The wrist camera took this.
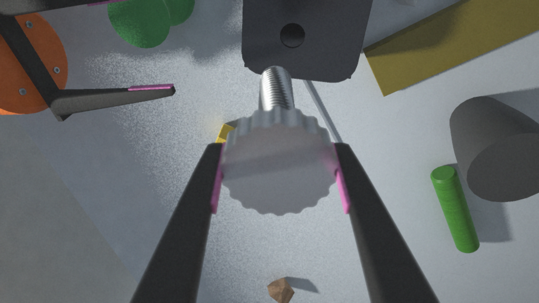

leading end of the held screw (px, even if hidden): (275, 79)
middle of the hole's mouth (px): (292, 35)
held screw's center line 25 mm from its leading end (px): (276, 102)
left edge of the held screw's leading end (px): (261, 78)
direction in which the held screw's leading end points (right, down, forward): [0.00, -0.57, 0.82]
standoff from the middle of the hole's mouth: 71.6 mm
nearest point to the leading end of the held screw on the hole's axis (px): (286, 80)
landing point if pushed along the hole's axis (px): (284, 35)
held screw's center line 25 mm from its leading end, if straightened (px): (271, 103)
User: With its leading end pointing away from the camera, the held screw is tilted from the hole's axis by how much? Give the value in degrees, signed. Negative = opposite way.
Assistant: +2
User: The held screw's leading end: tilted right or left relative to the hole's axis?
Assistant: left
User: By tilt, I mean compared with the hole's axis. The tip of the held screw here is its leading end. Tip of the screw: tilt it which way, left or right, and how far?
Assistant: 5° to the right
